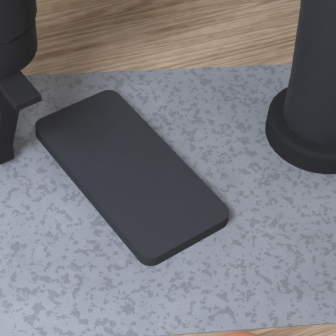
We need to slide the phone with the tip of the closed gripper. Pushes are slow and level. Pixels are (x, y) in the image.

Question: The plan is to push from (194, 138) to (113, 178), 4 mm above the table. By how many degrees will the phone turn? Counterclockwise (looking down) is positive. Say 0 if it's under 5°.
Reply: 0
